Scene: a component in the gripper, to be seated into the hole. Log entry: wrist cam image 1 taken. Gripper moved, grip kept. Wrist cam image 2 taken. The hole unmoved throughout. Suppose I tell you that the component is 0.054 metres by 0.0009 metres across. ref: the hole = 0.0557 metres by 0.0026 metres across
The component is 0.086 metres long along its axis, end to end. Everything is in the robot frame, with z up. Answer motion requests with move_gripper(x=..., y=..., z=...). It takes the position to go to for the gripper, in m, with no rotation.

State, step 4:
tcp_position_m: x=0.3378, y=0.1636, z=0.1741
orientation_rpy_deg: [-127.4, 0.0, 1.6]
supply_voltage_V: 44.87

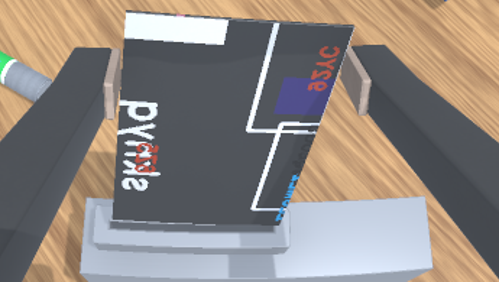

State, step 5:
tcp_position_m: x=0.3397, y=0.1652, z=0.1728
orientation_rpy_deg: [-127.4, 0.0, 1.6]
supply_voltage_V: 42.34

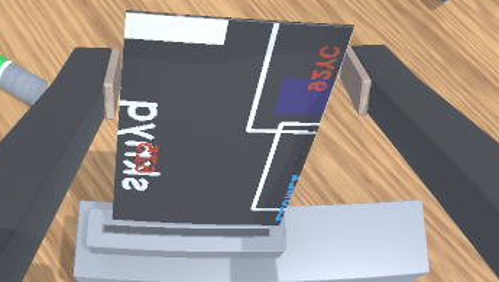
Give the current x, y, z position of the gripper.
x=0.3397, y=0.1652, z=0.1728

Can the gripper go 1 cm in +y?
move_gripper(x=0.3397, y=0.1752, z=0.1728)
